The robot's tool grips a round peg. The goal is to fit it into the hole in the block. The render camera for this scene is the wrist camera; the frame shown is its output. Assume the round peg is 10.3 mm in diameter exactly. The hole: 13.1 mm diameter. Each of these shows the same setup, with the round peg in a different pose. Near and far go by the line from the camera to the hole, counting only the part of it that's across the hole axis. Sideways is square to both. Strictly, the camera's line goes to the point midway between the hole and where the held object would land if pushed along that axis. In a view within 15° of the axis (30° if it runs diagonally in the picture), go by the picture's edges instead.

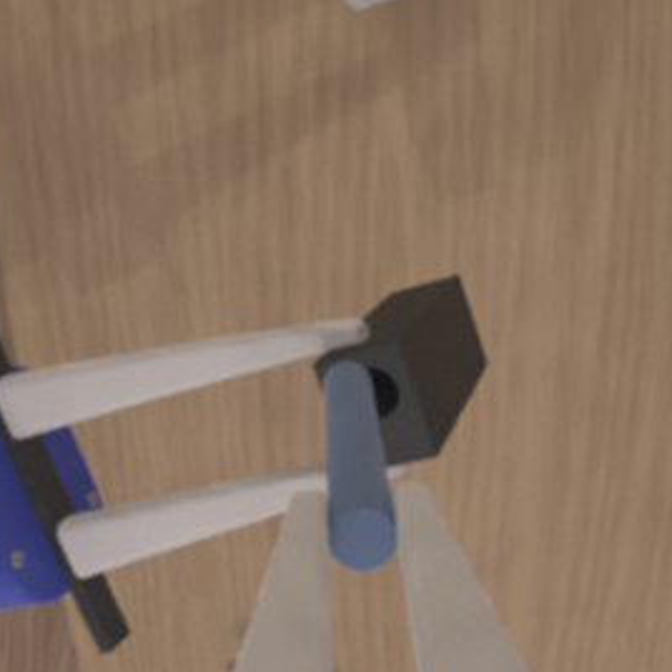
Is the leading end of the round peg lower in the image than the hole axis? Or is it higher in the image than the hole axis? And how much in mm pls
8.1 mm higher

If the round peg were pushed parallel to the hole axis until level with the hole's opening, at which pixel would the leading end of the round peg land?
[369, 360]

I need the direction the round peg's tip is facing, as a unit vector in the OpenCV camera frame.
[0.02, -0.48, 0.88]

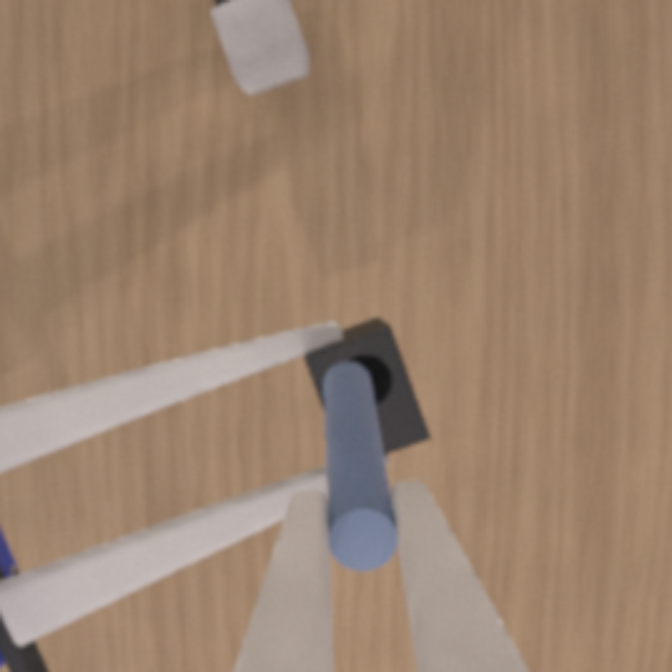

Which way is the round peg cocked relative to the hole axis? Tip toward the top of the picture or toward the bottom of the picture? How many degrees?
12° up

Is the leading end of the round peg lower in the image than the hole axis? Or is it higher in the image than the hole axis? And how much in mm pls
1.7 mm higher

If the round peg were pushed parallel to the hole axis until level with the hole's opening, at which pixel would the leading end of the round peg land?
[346, 373]

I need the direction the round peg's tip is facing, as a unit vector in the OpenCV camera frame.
[0.02, -0.48, 0.88]

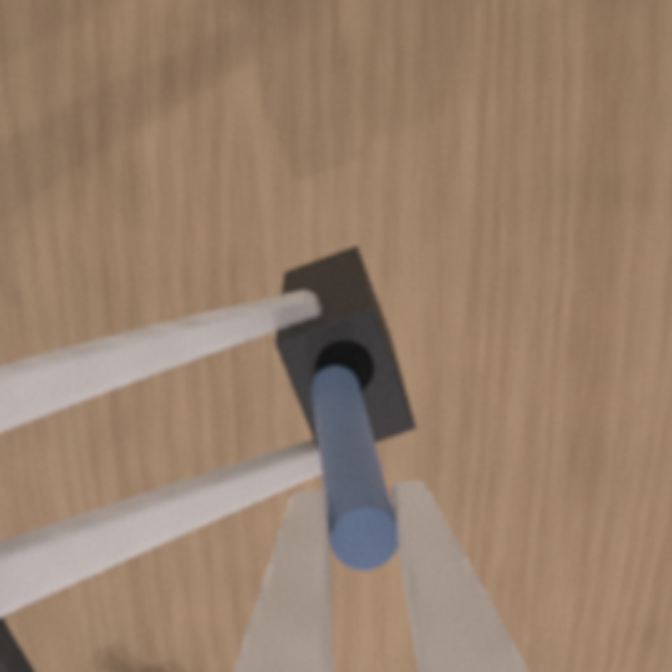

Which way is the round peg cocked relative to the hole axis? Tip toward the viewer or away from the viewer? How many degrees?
1° away

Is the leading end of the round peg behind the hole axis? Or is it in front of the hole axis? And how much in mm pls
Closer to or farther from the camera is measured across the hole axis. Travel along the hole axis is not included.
3.7 mm behind

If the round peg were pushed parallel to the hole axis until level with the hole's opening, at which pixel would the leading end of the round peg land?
[334, 385]

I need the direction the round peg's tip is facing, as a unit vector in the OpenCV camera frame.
[-0.02, -0.46, 0.89]

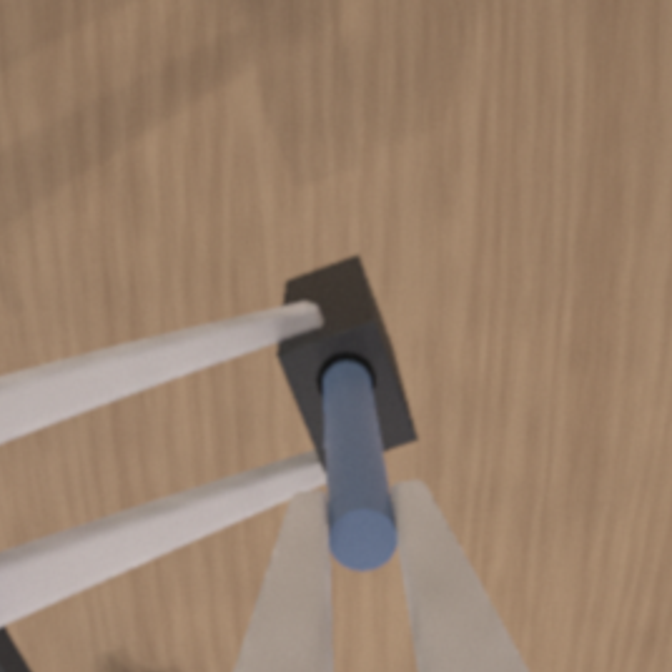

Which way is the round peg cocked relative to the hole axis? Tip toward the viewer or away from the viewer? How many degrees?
0°

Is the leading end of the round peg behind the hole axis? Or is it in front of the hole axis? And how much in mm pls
0.3 mm behind

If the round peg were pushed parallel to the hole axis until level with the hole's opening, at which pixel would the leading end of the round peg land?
[346, 381]

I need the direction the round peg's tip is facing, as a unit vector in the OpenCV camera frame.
[0.01, -0.48, 0.88]

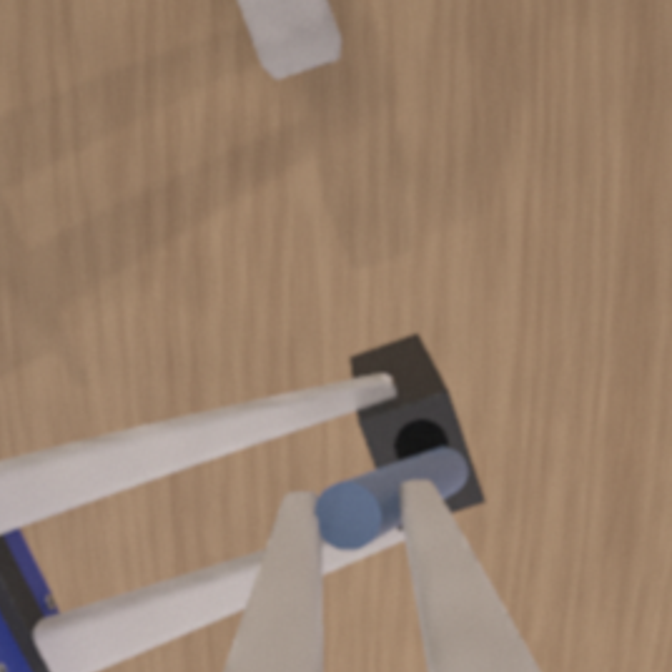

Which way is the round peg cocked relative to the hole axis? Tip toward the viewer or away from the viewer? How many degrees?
18° away

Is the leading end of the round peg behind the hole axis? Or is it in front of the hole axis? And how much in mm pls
1.4 mm behind

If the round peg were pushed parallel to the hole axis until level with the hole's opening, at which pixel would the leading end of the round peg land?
[435, 446]

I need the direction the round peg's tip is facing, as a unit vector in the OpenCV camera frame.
[0.33, -0.19, 0.92]

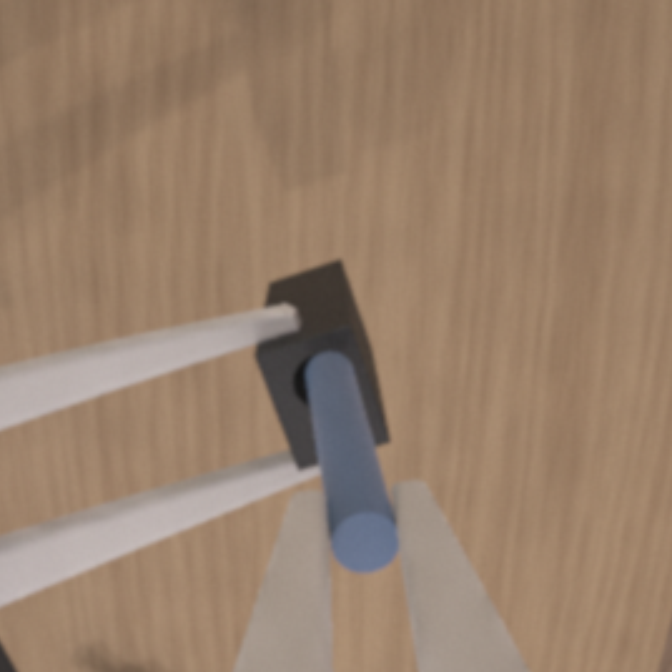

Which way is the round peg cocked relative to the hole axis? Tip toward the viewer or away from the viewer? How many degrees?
2° toward

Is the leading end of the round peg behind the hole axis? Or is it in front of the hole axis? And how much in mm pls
4.1 mm in front

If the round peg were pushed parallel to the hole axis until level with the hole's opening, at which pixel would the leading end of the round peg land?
[329, 364]

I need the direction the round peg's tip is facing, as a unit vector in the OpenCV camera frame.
[-0.04, -0.51, 0.86]

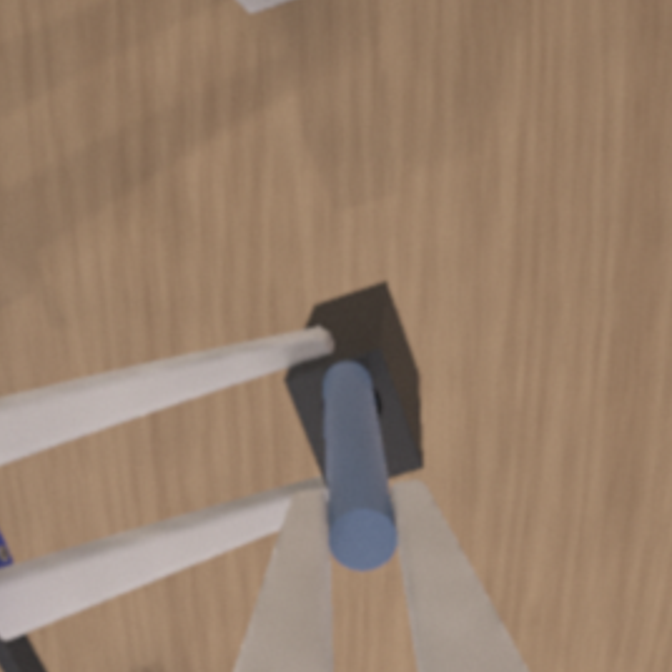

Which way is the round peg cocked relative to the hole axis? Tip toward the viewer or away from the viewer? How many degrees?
0°

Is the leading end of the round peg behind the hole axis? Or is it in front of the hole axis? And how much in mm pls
5.4 mm in front

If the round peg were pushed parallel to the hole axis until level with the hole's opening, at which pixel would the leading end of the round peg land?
[347, 381]

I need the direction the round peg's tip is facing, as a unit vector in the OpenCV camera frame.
[0.02, -0.48, 0.88]
